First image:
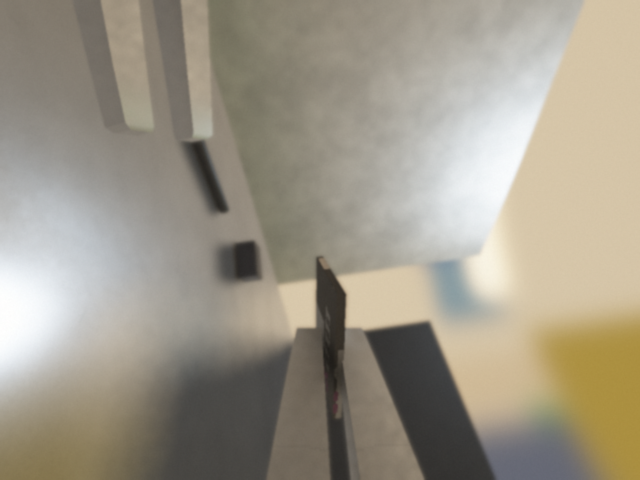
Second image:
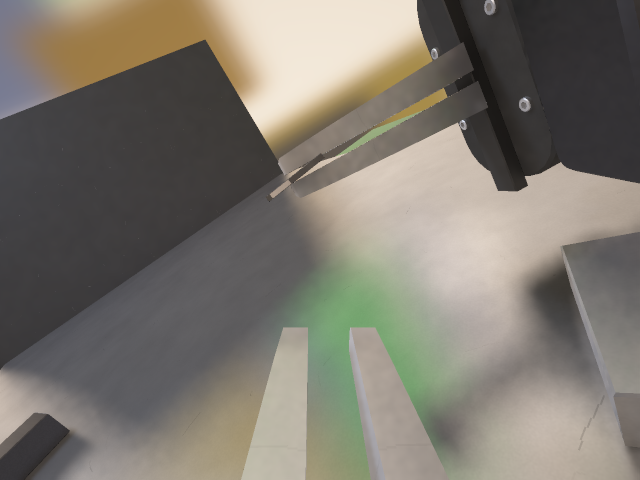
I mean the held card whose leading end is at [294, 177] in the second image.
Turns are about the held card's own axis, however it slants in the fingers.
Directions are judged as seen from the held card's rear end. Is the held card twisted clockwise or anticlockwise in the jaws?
Clockwise

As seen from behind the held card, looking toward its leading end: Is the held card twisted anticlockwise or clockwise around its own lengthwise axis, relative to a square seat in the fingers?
Clockwise

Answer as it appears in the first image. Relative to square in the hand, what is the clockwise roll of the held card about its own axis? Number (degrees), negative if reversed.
-9

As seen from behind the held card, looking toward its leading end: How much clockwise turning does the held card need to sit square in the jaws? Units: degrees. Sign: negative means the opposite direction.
-9

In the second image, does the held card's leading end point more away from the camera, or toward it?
Toward
